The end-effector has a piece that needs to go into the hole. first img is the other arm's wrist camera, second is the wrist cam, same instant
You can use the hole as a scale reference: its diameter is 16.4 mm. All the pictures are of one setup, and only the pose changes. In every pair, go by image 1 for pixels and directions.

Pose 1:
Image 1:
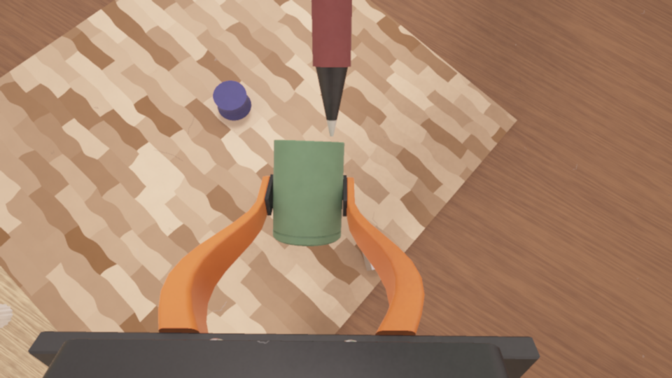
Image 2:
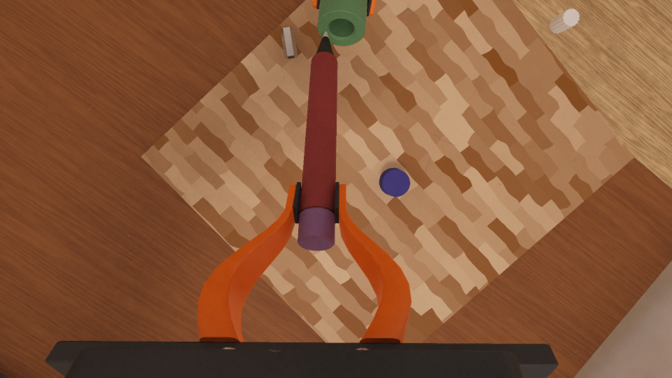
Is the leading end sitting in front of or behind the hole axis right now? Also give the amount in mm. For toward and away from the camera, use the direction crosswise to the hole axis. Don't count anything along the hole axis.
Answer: Behind, 1.0 mm
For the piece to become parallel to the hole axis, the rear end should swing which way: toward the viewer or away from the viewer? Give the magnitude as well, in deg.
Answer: Away, 14.9°
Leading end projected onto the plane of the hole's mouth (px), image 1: (331, 141)
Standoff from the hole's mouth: 2.5 mm

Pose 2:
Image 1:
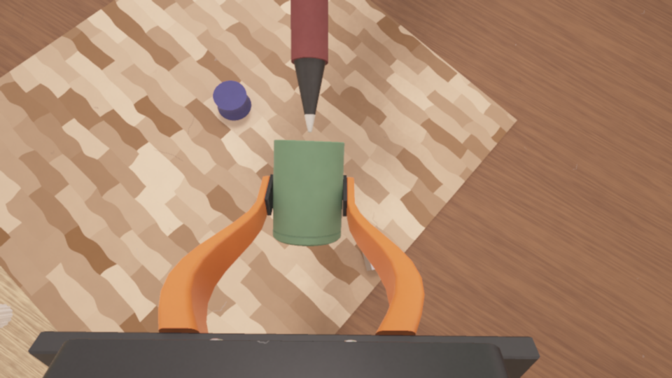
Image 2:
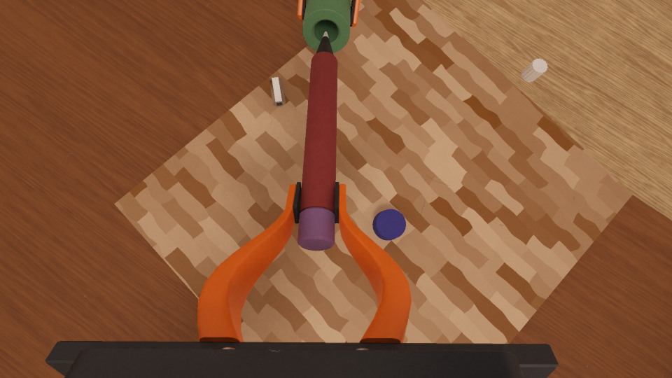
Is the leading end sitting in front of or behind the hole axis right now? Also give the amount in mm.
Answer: In front, 2.8 mm
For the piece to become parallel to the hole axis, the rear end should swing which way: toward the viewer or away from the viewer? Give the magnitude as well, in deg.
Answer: Toward, 2.3°
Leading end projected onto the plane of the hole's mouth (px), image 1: (309, 140)
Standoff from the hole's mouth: 3.7 mm

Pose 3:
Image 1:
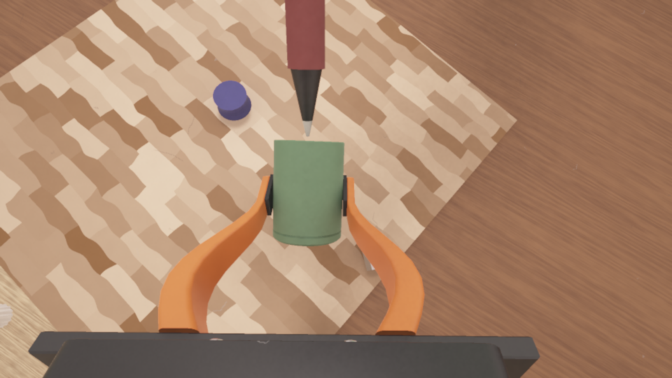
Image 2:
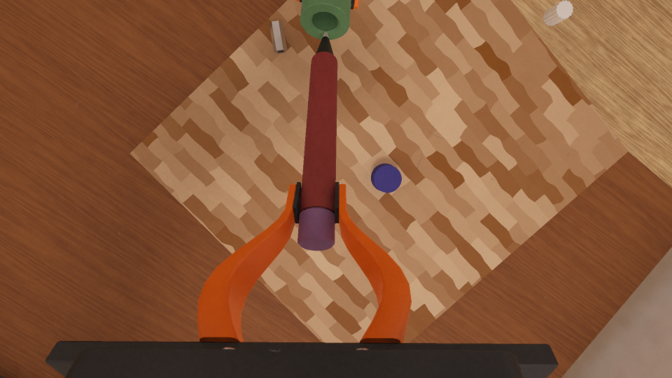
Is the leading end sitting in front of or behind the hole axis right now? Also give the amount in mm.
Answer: Behind, 5.4 mm
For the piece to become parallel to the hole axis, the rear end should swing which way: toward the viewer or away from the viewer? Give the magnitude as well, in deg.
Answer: Away, 15.7°
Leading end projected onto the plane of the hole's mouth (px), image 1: (307, 140)
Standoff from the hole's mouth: 2.1 mm

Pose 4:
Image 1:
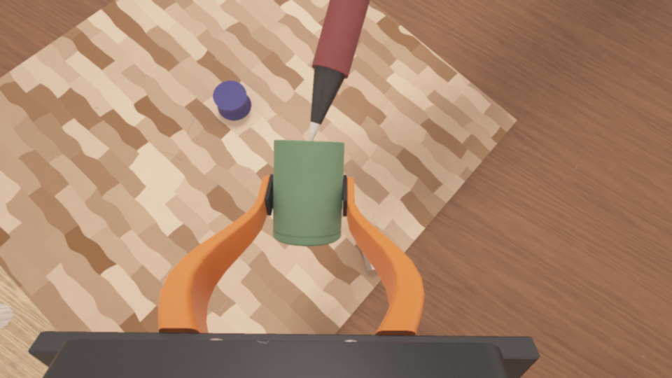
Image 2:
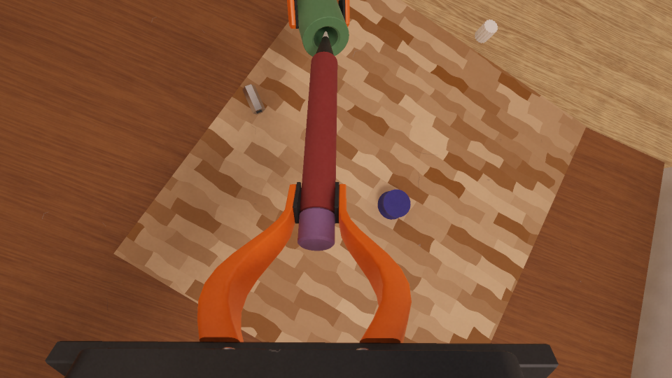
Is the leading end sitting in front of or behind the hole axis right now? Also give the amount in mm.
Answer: In front, 5.3 mm
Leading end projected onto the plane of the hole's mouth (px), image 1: (310, 140)
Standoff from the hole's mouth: 0.3 mm

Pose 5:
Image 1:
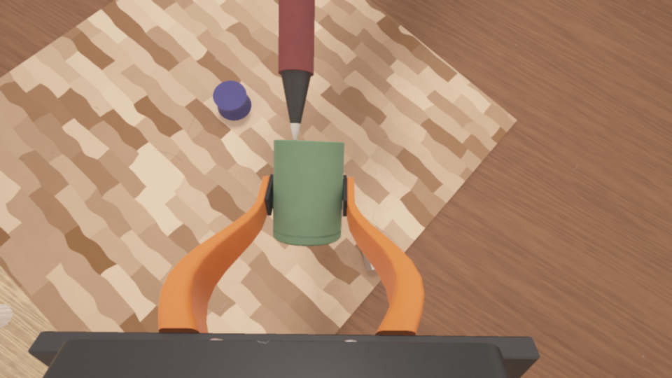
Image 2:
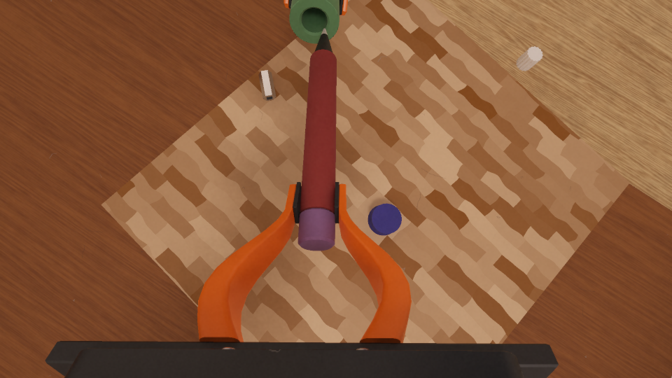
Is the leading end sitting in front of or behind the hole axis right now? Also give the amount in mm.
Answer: Behind, 4.7 mm
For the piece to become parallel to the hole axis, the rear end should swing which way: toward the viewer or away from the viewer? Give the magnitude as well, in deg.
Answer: Toward, 2.3°
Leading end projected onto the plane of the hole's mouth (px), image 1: (295, 140)
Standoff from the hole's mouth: 0.2 mm

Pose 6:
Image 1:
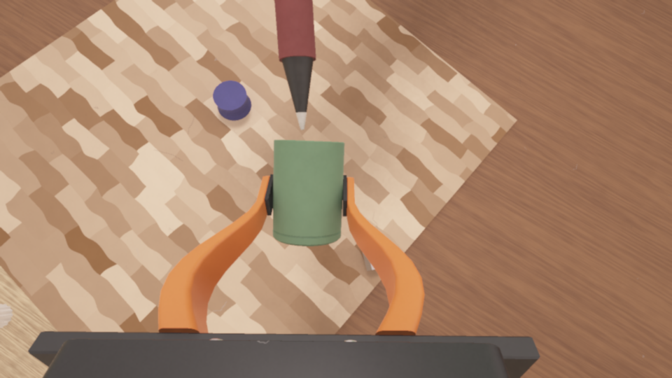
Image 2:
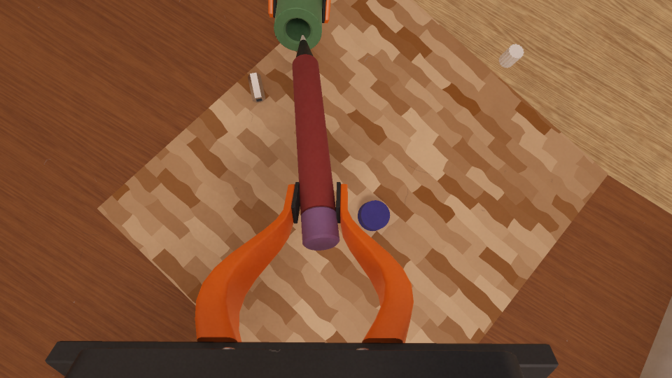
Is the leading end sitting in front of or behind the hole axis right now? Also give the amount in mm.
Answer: In front, 0.1 mm
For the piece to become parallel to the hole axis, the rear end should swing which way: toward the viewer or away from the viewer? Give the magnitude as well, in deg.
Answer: Away, 1.0°
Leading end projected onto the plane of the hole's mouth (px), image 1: (302, 140)
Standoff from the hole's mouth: 4.8 mm
